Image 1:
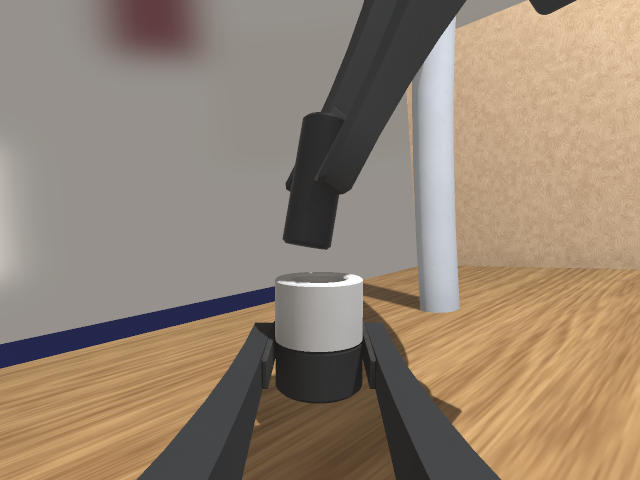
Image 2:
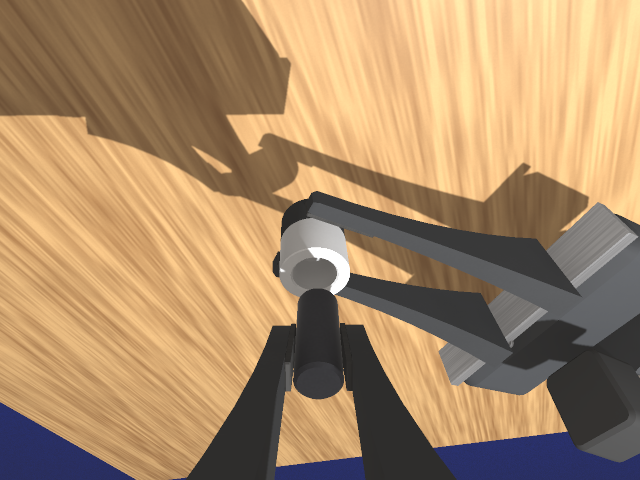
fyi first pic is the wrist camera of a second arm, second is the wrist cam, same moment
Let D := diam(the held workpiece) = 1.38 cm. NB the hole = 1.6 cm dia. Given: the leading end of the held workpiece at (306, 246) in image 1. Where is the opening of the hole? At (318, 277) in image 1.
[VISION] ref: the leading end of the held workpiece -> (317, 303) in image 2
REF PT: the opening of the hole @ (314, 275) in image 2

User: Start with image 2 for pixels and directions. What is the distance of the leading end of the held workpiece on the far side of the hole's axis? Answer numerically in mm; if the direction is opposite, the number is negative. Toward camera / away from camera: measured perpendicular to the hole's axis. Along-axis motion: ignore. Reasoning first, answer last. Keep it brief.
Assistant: Image 2: leading end at (317, 303), hole at (314, 275)
Image 1: leading end at (306, 246), hole at (318, 277)
Let g be the gap along the axis, d the offset away from image 2's camera, and s the offset to the right in image 2
s ≈ 0.5 mm
In image 2 it looks 9.6 mm out along the axis: 0.69 g + 0.72 d = 9.6
In image 1 it looks 8.8 mm out along the axis: 0.99 g - 0.07 d - 0.14 s = 8.8
Solving: g = 9.3 mm, d = 4.4 mm
=> 4.4
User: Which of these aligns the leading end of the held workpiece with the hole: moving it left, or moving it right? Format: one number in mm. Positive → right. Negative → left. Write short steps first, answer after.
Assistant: Leading end at (317, 303), hole at (314, 275)
Gap along the axis ≈ 9.3 mm
Pushed straight in, it lands at (316, 284)
Its miss has a component of 1.3 px right
Scale that way ≈ 2.78 px/mm
Offset = 1.3 / 2.78 = 0.5 mm
=> -0.5
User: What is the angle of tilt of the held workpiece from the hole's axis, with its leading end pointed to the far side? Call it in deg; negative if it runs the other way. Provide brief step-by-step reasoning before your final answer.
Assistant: If it were straight, the held workpiece would be seen about 47° from end-on
It's seen about 36° from end-on
Its back end leans 47 - 36 = 11° to the near side, so its leading end points to the far side
=> 11
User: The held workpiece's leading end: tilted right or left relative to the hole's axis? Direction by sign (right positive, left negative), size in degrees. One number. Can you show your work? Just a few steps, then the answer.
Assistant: Leading end at (317, 303)
30 mm back along its center line: (318, 366)
If it were straight, that would be at (321, 380)
The difference has a component of 2.7 px left
At about 3.5 px/mm, that's 2.7 / 3.5 = 0.8 mm
Its back end leans asin(0.8 / 30) = 2° that way, so its leading end points right
=> 2
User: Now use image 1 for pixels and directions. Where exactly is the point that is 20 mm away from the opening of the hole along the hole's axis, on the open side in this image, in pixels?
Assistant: (318, 208)
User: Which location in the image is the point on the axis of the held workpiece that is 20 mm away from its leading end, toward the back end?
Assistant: (317, 176)
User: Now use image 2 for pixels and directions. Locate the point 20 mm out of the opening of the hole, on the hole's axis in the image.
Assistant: (317, 318)
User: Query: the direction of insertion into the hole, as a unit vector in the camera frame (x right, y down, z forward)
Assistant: [-0.04, -0.63, 0.78]
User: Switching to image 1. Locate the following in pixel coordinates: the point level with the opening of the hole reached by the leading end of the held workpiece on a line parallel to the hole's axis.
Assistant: (306, 279)
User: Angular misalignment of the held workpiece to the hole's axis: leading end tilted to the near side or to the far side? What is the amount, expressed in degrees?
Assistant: 7° to the near side
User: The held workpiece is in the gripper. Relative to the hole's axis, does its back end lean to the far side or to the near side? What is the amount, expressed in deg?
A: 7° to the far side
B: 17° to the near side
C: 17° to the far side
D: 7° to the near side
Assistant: A
